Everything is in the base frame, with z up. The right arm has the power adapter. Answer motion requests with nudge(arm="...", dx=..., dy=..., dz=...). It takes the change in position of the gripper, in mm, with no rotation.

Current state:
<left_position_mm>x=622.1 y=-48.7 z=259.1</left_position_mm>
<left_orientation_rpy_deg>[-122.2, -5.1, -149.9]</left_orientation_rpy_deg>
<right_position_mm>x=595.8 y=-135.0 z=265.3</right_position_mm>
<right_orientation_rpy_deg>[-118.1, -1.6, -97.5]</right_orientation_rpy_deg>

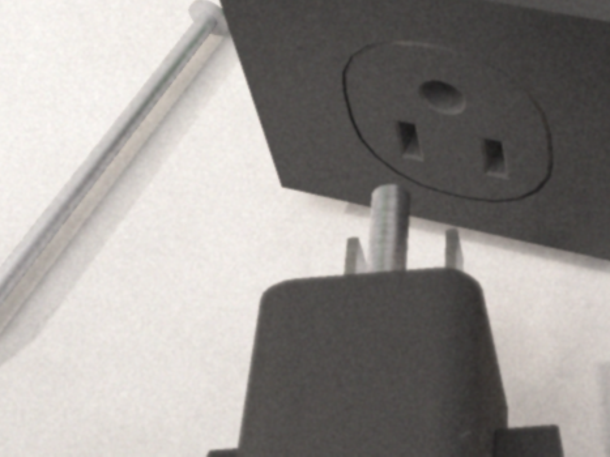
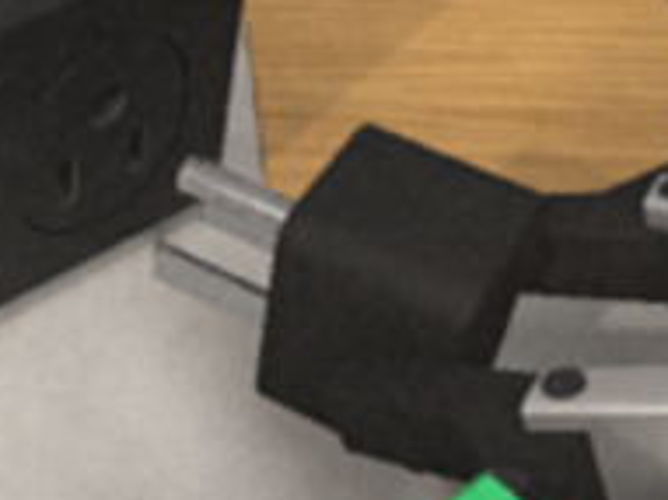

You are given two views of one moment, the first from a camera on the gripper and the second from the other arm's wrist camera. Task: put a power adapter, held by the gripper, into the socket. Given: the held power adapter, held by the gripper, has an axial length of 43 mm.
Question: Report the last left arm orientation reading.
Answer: [-122.2, -5.1, -149.9]

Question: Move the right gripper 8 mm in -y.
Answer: nudge(arm="right", dx=0.0, dy=-8.0, dz=0.0)
